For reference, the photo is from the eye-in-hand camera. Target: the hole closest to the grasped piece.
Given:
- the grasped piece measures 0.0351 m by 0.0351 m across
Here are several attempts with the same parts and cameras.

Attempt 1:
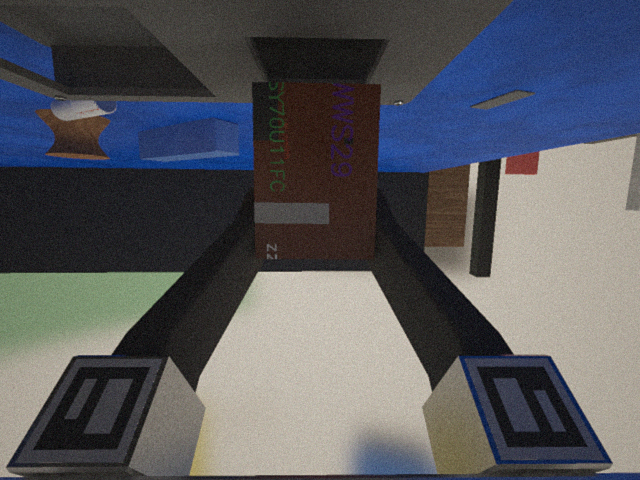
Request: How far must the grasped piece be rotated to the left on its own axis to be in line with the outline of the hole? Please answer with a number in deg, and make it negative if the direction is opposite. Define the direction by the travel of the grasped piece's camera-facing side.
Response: 0
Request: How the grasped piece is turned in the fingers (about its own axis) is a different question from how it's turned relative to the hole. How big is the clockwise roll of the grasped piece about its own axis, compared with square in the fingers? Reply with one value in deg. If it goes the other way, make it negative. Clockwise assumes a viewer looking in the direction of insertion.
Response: 0

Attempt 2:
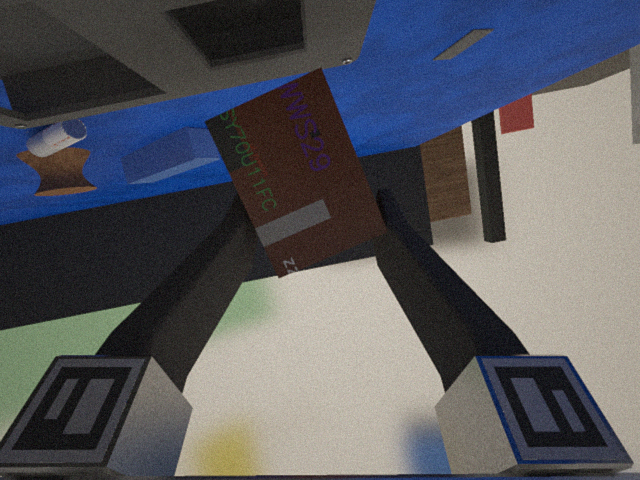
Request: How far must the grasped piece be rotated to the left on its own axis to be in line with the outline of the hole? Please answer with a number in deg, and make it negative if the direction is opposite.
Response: 0
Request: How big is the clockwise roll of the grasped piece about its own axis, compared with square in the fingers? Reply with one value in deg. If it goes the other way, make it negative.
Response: 0

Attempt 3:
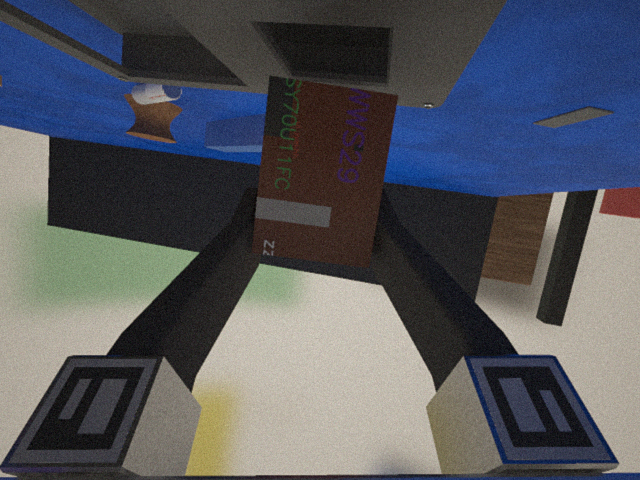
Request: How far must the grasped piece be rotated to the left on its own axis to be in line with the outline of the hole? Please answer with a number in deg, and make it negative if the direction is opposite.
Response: 12
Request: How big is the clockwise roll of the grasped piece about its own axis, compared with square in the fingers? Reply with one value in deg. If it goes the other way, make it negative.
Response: 0

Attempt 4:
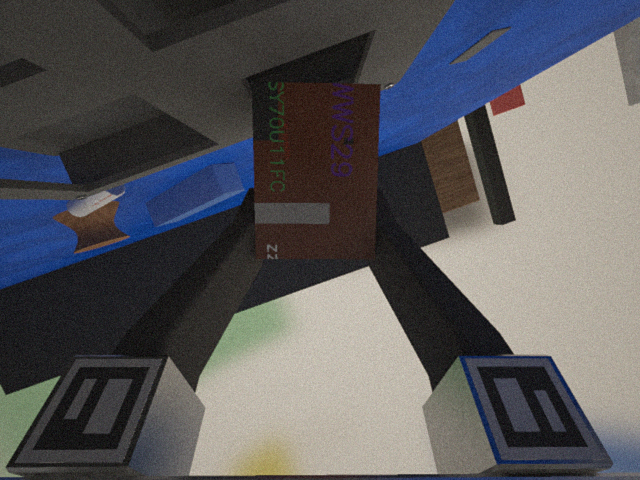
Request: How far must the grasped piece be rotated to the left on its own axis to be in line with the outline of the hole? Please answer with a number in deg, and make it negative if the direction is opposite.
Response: 1
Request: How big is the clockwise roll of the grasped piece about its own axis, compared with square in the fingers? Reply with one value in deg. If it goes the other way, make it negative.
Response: 1

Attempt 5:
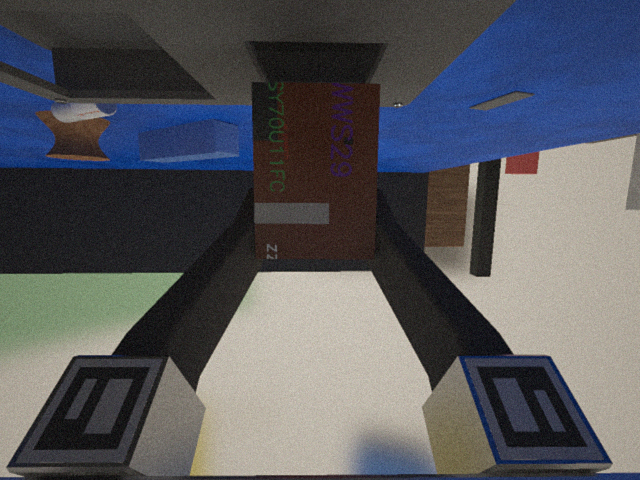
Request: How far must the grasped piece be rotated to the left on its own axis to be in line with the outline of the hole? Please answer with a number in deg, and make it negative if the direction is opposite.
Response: 0
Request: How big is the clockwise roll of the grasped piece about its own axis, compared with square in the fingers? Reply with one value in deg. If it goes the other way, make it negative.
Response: 0
